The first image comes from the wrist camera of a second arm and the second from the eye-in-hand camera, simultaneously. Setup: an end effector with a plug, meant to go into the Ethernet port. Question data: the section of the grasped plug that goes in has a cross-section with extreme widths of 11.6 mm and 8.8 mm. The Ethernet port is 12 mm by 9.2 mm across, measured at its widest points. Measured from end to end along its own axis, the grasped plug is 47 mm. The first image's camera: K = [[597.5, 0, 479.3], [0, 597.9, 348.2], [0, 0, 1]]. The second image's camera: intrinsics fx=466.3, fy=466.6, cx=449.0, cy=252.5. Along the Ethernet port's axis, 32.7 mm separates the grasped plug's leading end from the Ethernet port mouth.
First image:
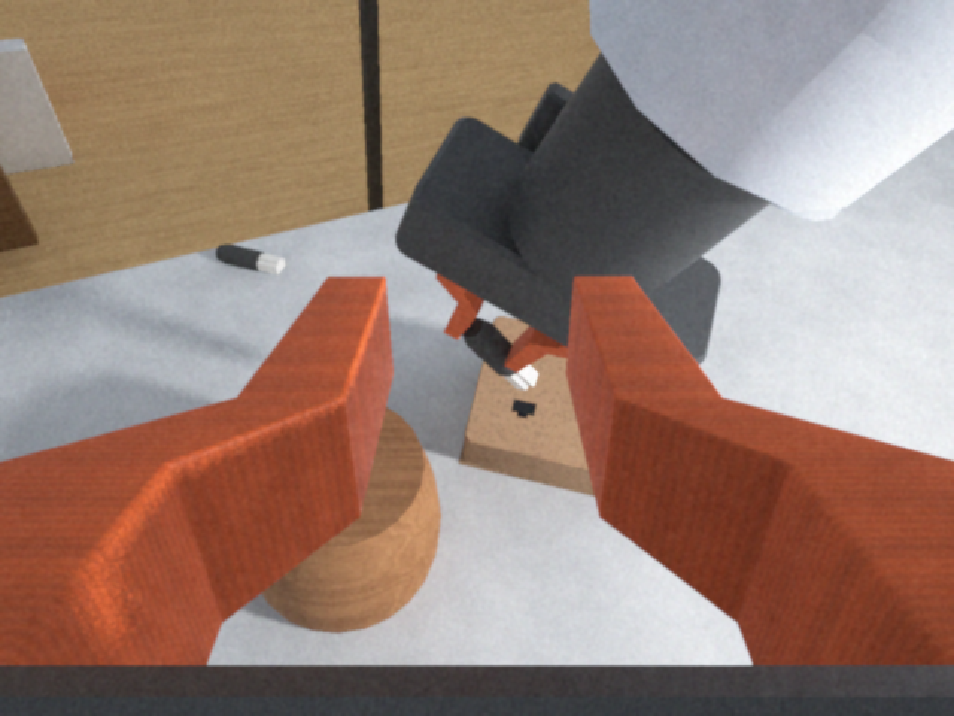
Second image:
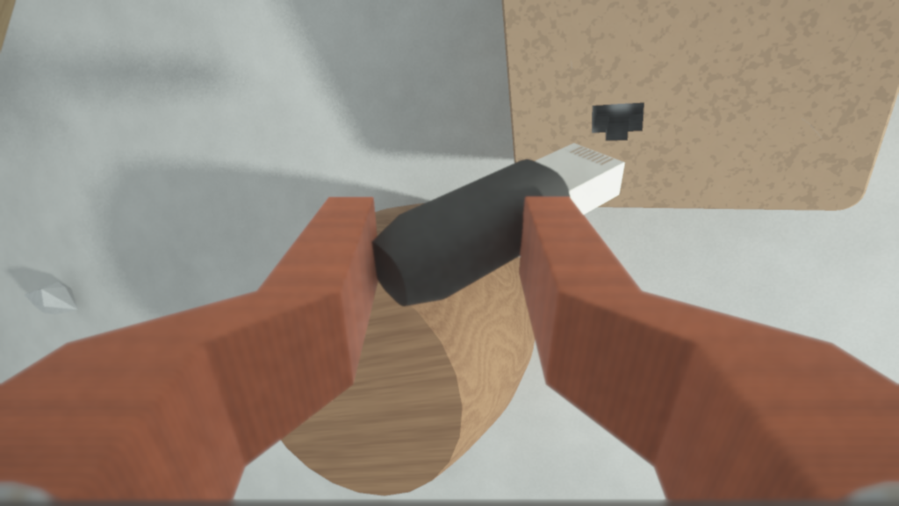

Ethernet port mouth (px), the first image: (523, 407)
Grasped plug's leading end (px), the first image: (525, 379)
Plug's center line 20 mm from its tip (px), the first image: (504, 359)
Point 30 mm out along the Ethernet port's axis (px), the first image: (529, 383)
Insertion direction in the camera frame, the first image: [-0.03, 0.47, 0.88]
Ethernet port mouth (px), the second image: (617, 118)
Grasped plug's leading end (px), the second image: (596, 167)
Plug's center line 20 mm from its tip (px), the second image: (521, 206)
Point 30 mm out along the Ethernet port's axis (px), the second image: (610, 162)
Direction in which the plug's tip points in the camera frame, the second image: [0.79, -0.41, 0.45]
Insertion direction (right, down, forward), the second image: [0.33, -0.52, 0.79]
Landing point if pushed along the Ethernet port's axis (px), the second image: (606, 118)
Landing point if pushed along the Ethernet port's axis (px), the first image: (519, 406)
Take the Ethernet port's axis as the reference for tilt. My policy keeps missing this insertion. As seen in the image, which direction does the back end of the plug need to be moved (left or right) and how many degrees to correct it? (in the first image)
Right, 34 degrees
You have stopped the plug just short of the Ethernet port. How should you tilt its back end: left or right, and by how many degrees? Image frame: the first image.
Right, 34°
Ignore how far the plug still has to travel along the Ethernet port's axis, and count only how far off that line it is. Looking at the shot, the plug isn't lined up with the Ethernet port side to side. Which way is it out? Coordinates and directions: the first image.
Left
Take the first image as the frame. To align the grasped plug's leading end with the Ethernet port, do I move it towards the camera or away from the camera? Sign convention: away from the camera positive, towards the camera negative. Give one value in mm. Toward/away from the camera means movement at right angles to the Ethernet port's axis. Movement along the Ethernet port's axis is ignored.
-0.1
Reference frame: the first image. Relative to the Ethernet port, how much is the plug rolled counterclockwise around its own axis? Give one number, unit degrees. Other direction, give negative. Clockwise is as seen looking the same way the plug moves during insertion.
-8
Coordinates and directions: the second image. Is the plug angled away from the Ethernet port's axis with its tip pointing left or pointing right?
Right
